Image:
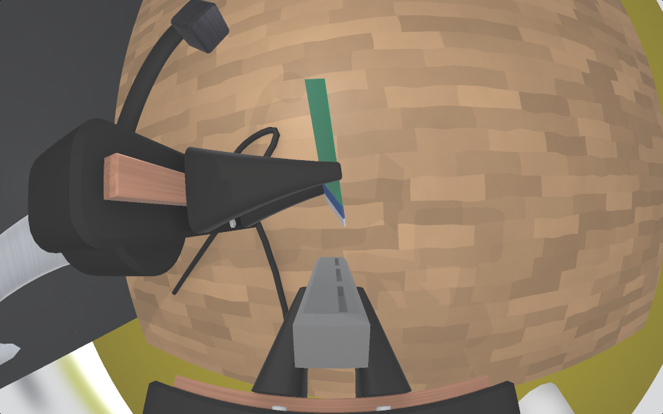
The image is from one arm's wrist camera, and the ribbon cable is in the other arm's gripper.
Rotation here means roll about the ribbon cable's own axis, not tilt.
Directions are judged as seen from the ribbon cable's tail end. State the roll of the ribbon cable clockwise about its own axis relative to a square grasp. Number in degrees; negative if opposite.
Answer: -14
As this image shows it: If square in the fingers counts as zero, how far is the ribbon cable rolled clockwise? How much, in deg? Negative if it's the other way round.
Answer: -14
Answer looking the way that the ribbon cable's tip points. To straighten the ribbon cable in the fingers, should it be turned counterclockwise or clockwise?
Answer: Clockwise
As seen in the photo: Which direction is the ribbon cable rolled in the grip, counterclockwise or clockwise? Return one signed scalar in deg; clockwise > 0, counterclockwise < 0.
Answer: -14
